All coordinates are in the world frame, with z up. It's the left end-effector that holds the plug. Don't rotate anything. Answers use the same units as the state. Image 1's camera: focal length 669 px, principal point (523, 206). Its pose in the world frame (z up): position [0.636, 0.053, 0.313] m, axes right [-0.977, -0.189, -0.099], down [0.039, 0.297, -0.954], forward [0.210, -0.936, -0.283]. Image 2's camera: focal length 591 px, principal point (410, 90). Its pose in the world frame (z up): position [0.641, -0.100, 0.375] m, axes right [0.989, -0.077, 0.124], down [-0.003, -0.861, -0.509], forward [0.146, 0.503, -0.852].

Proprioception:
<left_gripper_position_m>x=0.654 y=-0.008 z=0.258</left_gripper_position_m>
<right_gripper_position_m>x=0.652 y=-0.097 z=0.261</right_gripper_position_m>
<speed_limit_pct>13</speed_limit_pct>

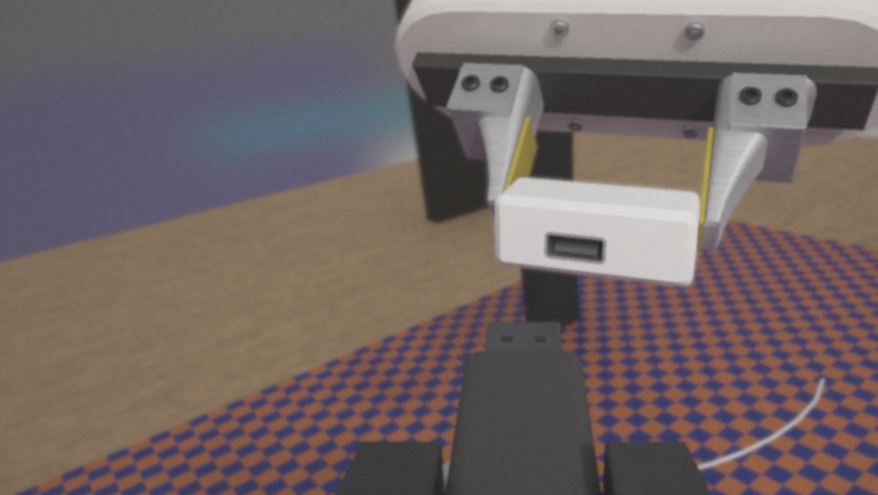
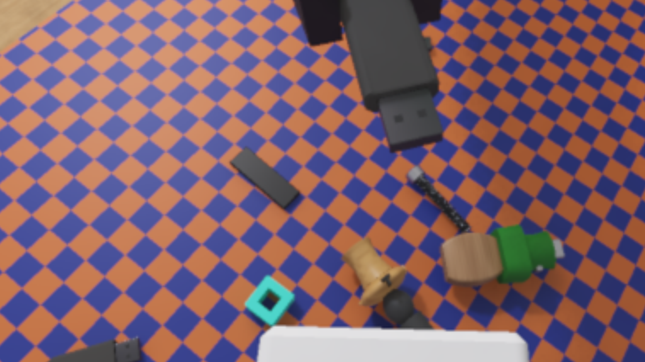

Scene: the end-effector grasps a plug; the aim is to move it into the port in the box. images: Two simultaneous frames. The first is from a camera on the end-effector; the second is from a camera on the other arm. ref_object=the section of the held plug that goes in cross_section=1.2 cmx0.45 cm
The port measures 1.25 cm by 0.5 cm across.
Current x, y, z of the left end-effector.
x=0.654 y=-0.008 z=0.258
